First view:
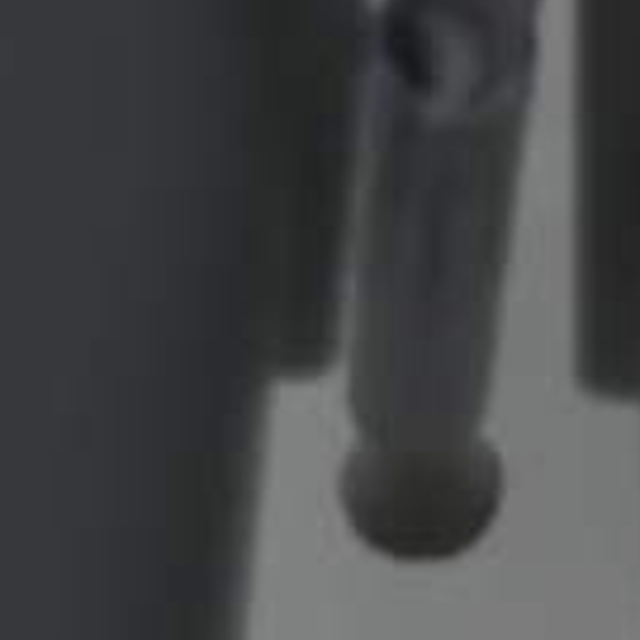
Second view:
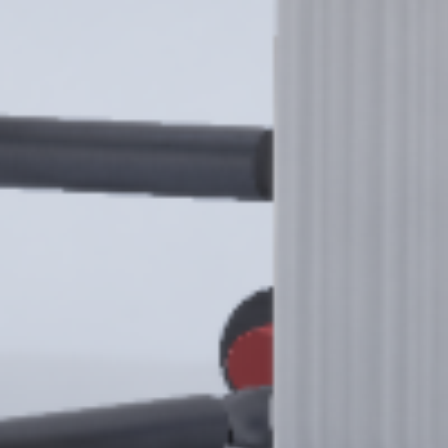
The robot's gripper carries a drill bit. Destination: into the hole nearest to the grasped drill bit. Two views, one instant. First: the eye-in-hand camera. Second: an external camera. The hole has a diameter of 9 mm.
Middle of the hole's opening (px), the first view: (421, 481)
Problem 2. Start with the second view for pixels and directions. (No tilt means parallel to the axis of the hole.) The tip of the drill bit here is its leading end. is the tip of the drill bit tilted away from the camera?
no
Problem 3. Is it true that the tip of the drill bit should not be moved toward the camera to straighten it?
Yes
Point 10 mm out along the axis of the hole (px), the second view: (258, 147)
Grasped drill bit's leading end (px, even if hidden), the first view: (417, 396)
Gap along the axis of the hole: 7.7 mm
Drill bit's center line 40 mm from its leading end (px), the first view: (452, 35)
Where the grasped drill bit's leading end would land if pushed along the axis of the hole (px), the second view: (347, 167)
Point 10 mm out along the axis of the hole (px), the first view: (413, 409)
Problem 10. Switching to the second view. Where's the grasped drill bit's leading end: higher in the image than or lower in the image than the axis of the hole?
Lower
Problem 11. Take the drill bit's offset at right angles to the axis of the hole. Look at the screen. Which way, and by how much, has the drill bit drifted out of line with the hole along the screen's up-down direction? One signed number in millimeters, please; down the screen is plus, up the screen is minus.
+1.7 mm
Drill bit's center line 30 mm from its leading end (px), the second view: (29, 152)
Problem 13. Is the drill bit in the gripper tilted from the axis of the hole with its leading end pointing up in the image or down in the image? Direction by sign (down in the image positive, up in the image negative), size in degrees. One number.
0.6
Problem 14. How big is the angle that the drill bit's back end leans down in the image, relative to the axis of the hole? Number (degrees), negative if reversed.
-0.6
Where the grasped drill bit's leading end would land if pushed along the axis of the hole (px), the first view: (423, 452)
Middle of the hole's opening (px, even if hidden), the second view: (347, 150)
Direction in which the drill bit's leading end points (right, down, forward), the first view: [-0.07, 0.56, 0.83]
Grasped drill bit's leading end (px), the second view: (278, 164)
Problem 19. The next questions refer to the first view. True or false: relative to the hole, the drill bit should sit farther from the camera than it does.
False
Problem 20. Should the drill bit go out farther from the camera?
No
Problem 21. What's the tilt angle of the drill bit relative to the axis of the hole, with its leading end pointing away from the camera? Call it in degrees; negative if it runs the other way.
0.9
